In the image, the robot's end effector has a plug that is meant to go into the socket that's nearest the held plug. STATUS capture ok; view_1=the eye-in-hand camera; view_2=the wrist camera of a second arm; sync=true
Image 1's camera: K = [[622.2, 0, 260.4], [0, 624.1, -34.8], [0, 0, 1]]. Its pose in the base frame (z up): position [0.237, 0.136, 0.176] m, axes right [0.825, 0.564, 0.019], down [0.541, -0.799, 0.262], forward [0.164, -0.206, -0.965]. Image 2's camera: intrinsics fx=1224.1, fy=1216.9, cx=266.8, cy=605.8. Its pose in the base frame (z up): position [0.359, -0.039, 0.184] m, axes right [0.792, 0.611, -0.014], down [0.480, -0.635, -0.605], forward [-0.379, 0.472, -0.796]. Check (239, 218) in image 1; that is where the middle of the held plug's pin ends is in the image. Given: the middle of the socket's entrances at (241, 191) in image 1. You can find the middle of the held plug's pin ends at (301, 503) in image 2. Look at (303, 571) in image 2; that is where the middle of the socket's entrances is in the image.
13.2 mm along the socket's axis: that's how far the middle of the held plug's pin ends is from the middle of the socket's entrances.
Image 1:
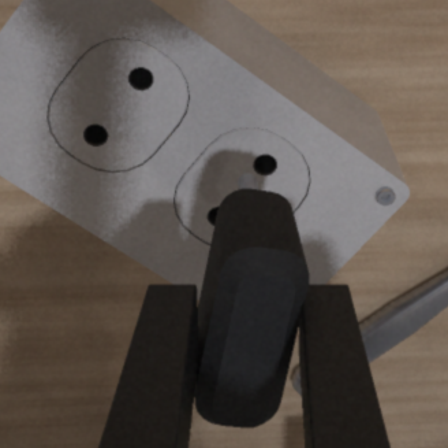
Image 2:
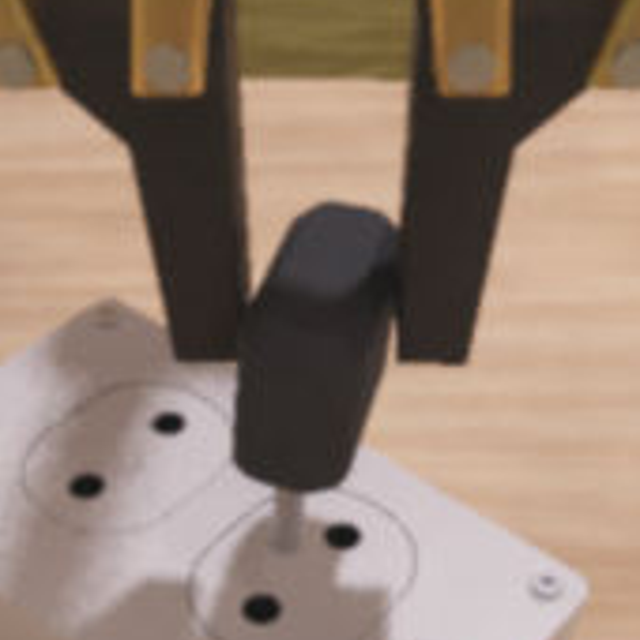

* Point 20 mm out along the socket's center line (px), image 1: (240, 246)
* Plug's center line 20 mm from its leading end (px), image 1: (244, 275)
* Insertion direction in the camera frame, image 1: [-0.02, -0.26, 0.96]
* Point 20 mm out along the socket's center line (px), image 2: (304, 481)
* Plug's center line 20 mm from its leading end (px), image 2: (314, 393)
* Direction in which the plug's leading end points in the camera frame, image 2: [-0.06, 0.67, 0.74]
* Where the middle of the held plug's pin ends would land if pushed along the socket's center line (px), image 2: (300, 561)
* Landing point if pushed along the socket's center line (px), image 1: (239, 184)

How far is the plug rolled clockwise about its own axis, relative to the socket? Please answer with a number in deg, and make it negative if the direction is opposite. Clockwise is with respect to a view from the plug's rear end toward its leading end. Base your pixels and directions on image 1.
-26.6

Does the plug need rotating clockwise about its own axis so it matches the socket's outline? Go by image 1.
Yes

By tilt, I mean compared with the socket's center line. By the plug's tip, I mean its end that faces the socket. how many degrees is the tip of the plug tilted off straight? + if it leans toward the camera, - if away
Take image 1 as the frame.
-5.5°

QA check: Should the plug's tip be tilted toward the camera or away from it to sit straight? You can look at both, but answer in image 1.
The tip should be tilted 5.5° toward the camera.

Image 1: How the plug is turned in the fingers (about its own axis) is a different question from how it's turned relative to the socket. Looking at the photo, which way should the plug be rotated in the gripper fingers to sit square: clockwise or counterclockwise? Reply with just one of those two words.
counterclockwise

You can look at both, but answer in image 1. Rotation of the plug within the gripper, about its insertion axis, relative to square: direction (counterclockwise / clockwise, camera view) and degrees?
clockwise, 11.6°

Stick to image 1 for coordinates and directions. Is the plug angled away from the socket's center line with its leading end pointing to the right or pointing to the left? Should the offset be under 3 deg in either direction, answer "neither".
Left

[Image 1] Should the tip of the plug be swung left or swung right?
It should be swung right.

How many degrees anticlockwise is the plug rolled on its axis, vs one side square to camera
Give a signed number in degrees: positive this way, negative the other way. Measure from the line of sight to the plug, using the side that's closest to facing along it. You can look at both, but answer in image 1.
-16.5

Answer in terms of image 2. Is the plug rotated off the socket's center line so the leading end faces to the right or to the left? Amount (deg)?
Left, 4.3 deg

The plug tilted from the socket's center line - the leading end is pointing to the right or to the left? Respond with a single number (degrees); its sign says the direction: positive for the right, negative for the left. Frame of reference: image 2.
-4.3
